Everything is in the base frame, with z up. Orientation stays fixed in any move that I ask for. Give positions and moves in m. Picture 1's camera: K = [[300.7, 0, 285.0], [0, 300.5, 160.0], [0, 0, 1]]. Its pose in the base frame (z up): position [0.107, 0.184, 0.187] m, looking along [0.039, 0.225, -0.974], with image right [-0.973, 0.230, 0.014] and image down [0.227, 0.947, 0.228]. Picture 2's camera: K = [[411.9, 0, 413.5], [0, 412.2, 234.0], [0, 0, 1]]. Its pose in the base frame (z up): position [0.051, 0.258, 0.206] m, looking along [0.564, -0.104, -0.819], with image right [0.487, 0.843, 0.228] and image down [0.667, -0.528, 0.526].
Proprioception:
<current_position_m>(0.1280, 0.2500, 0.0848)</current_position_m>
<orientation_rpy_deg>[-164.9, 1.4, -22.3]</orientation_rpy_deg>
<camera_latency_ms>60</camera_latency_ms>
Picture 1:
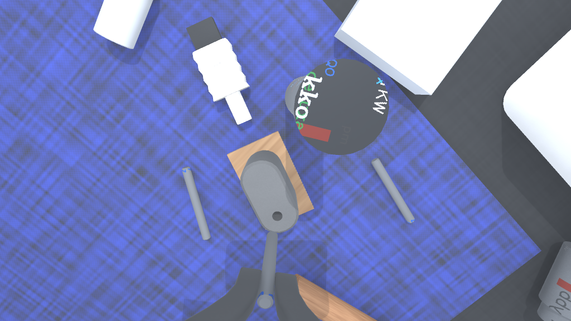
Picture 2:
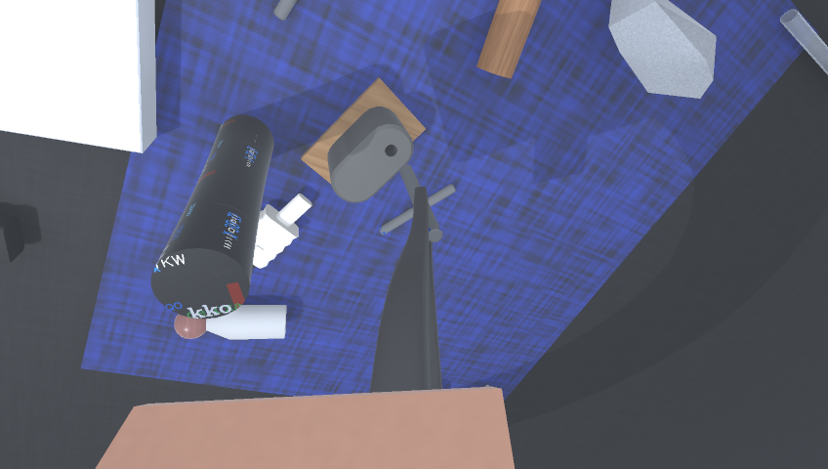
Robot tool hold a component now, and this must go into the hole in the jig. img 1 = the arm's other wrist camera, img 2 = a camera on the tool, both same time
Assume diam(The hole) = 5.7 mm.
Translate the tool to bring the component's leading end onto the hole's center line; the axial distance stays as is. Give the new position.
(0.1254, 0.2484, 0.0848)

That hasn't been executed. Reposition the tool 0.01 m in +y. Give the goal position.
(0.1280, 0.2600, 0.0848)
